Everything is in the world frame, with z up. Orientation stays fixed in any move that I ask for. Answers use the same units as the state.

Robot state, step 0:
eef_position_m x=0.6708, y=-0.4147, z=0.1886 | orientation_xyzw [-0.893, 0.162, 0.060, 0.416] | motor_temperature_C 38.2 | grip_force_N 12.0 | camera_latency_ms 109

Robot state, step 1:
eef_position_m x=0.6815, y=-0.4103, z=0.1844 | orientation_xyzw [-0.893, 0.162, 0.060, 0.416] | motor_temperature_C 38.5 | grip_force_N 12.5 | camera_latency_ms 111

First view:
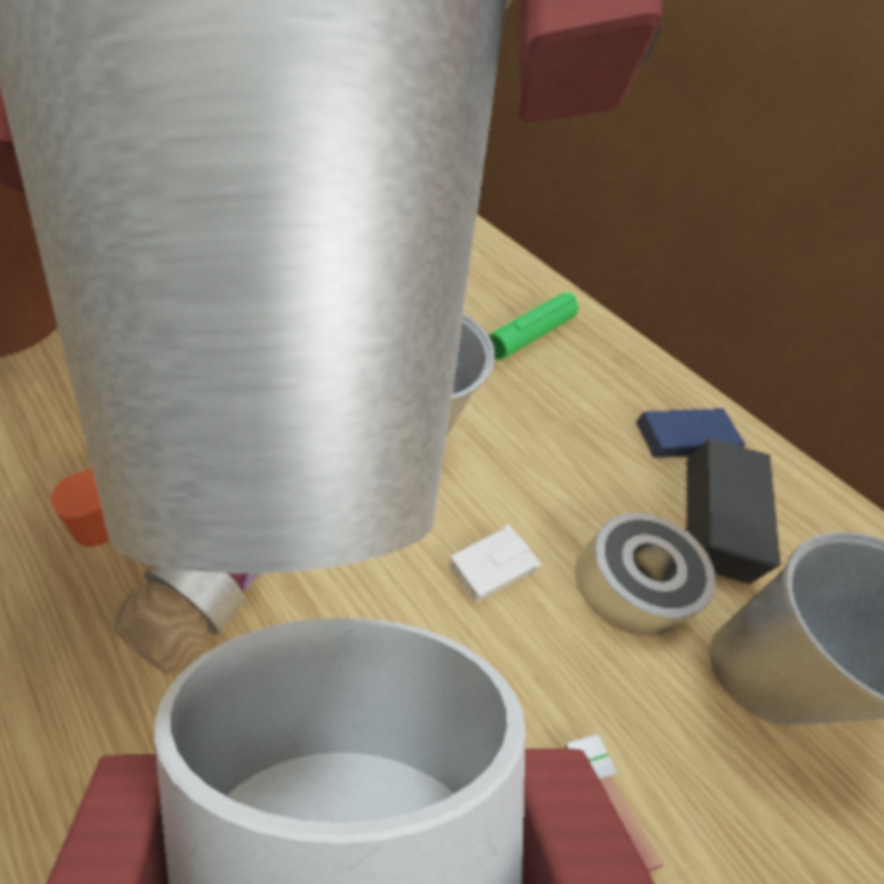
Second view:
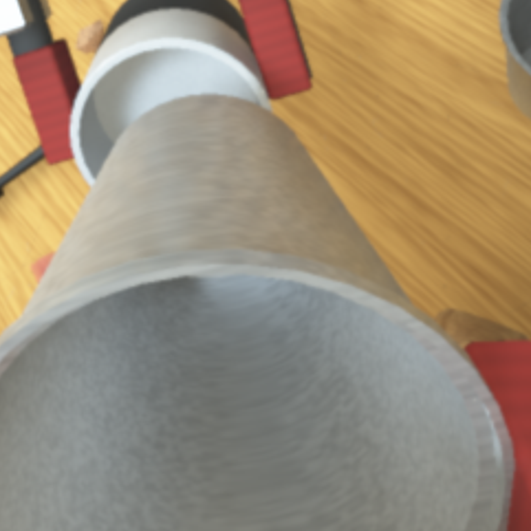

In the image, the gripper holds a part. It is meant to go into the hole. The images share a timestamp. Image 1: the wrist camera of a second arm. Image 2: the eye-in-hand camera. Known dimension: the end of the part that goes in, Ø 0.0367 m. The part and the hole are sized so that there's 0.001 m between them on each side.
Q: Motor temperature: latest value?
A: 38.5 C
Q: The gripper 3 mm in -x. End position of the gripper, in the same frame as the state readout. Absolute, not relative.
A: x=0.6785, y=-0.4103, z=0.1844
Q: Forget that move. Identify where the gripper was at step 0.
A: x=0.6708, y=-0.4147, z=0.1886
